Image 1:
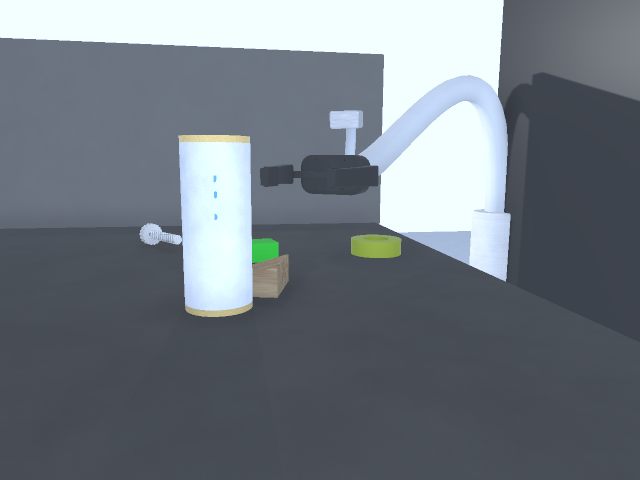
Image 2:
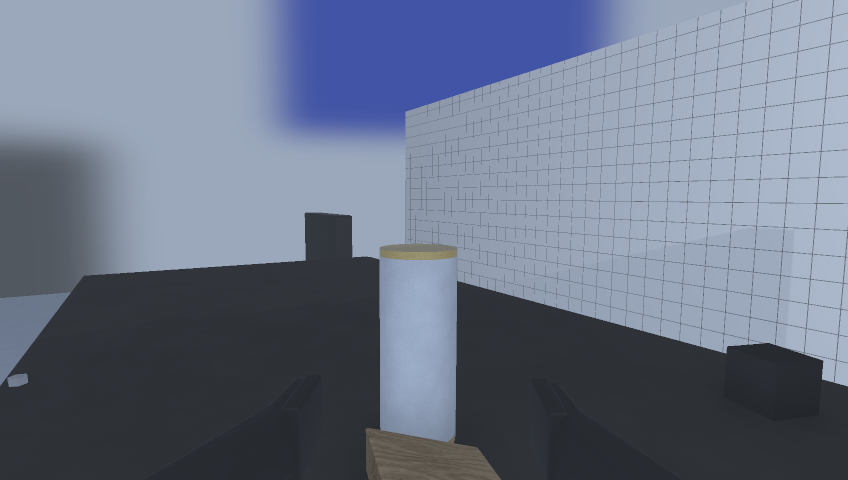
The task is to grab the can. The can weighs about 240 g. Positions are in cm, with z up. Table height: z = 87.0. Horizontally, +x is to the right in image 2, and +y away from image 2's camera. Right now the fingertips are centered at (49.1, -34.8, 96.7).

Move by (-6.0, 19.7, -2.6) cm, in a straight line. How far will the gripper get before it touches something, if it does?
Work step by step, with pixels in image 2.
Path of the gripper's tip: (425, 408) to (347, 323)
Height above the table: 9.7 cm to 7.1 cm
After 14.4 cm, a finger hits the can at (417, 353).
Answer: About 14.4 cm

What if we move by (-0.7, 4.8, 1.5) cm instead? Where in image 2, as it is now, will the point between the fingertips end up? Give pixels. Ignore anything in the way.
(409, 325)

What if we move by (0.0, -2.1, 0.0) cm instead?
(425, 440)

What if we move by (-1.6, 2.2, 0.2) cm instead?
(383, 377)

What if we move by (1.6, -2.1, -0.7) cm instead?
(481, 465)
